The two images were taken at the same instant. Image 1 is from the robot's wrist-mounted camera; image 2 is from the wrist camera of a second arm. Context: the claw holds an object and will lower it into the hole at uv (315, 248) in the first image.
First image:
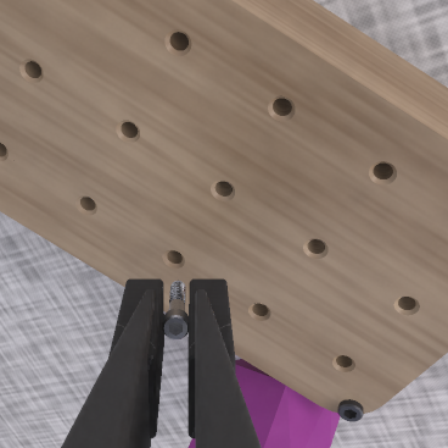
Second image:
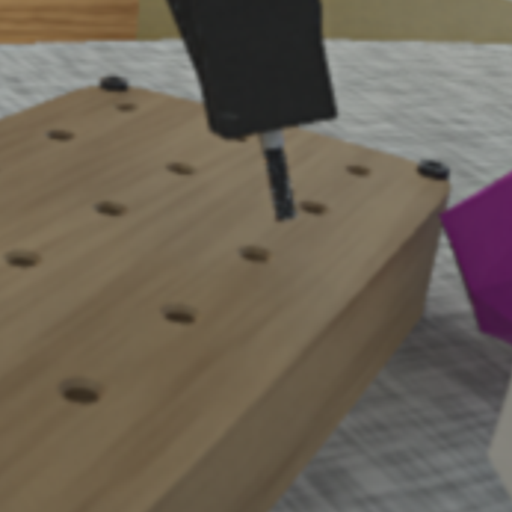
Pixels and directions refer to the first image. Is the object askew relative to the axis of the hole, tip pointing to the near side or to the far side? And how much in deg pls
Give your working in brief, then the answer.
Tip at (178, 287)
20 mm back along its center line: (176, 321)
If it were straight, that would be at (154, 340)
The difference has a component of 20.8 px to the near side
At about 3.0 px/mm, that's 20.8 / 3.0 = 6.9 mm
Its tail end leans asin(6.9 / 20) = 20° that way, so its tip points to the far side
So: 20° to the far side

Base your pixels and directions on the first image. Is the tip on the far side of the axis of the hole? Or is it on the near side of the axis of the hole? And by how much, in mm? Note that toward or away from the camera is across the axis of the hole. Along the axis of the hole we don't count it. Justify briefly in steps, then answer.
The first image: tip at (178, 287), hole at (315, 248)
The second image: tip at (286, 219), hole at (181, 168)
Let g be the gap along the axis, d the offset away from the first image's camera, and s the offset to the right in the first image
s ≈ -29.4 mm
In the first image it looks 17.6 mm out along the axis: 0.6 g + 0.79 d + 0.11 s = 17.6
In the second image it looks -5.6 mm out along the axis: 0.94 g - 0.05 d + 0.33 s = -5.6
Solving: g = 5.5 mm, d = 22.2 mm
So: 22.2 mm to the far side

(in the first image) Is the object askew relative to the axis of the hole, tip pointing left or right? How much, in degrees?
10° left

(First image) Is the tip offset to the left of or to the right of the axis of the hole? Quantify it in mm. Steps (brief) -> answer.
Tip at (178, 287), hole at (315, 248)
Gap along the axis ≈ 5.4 mm
Pushed straight in, it lands at (183, 274)
Its miss has a component of 116.3 px left
Scale that way ≈ 3.95 px/mm
Offset = 116.3 / 3.95 = 29.4 mm
So: 29.4 mm left
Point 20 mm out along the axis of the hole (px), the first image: (304, 301)
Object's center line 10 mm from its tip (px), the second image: (274, 157)
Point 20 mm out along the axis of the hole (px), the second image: (193, 65)
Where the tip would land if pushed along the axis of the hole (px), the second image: (281, 250)

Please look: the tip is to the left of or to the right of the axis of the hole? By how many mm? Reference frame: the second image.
19.2 mm right

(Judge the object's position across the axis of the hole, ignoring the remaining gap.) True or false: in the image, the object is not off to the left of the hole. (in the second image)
True
